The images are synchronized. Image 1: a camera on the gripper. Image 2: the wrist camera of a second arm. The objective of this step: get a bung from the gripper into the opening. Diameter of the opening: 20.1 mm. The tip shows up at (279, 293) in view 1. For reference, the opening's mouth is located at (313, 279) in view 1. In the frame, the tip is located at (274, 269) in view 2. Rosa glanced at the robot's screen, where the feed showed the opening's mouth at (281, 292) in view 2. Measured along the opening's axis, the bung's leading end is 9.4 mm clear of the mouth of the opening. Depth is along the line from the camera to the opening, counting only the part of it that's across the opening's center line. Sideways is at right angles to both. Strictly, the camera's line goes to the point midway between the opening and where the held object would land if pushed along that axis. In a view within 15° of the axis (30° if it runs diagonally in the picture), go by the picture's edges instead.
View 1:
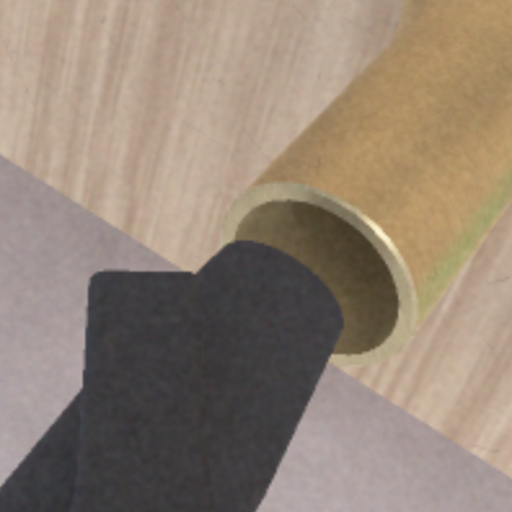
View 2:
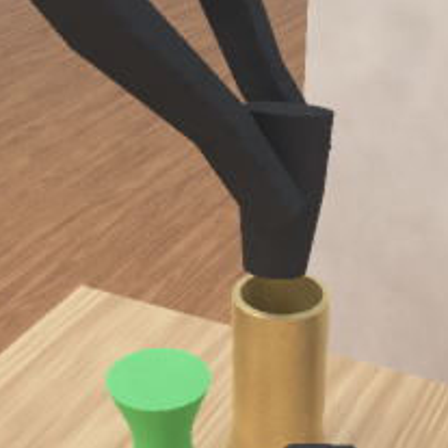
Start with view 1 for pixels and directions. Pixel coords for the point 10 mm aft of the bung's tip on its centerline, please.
(227, 366)

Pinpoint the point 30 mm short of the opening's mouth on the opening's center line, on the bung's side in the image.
(159, 459)

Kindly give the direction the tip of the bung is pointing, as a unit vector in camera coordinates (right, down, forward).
[0.55, -0.66, 0.51]

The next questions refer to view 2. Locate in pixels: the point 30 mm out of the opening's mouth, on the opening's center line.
(285, 178)

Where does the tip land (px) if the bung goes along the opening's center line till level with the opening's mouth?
(273, 303)

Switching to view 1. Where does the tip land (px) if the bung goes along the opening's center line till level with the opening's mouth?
(323, 242)

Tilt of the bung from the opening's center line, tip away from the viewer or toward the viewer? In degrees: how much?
11° toward

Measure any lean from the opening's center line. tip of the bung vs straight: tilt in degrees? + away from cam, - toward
-11°

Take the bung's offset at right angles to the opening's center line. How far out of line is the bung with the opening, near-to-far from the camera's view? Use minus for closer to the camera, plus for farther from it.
-5 mm

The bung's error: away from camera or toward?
Toward the camera.

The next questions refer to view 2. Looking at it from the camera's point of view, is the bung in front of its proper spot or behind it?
front

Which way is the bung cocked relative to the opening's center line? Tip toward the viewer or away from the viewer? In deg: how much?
12° toward
